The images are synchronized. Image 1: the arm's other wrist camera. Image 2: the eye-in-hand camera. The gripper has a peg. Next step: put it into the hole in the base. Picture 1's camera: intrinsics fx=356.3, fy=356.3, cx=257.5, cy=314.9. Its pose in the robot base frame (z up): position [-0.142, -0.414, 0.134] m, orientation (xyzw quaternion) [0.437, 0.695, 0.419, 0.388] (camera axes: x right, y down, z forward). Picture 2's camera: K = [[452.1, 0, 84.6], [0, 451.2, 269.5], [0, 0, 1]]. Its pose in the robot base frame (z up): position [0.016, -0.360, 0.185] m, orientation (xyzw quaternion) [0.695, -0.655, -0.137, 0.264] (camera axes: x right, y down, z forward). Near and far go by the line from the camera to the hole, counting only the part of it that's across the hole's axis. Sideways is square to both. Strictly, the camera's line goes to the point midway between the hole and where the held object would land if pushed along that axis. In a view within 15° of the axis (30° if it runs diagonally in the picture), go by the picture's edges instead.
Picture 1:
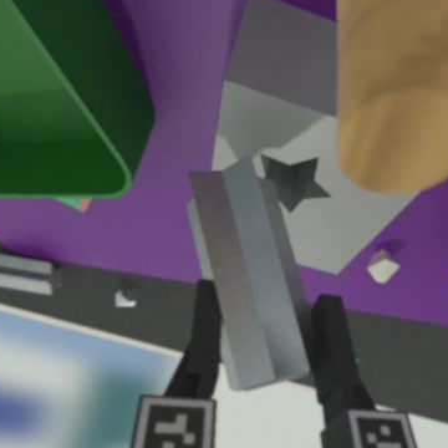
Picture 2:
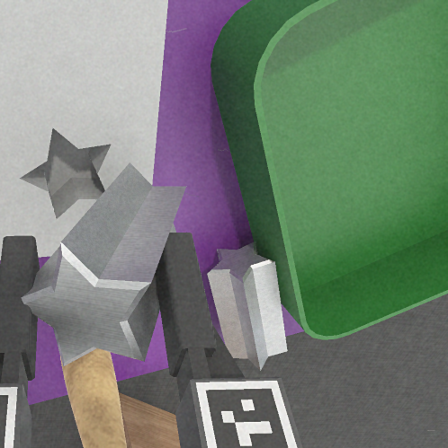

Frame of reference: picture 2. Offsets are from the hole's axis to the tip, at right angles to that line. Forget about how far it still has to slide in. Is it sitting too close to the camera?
No
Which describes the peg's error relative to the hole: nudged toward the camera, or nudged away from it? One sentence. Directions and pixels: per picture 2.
It's nudged away from the camera.
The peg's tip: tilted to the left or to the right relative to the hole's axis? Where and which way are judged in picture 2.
right
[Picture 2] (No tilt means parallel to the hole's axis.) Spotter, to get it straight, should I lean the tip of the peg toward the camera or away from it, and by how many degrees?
Toward the camera, 17°
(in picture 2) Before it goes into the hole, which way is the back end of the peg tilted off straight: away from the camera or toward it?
The back end is tilted 17° toward the camera.
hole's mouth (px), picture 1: (289, 184)
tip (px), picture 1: (226, 183)
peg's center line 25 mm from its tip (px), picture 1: (244, 254)
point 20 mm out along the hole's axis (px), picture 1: (281, 229)
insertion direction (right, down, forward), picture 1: [0.17, -0.92, 0.35]
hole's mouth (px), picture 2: (70, 175)
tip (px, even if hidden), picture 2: (143, 209)
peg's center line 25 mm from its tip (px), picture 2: (126, 238)
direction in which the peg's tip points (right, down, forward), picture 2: [0.29, -0.44, 0.85]
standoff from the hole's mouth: 14 mm
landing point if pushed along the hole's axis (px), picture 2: (132, 192)
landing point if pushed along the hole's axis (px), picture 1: (234, 150)
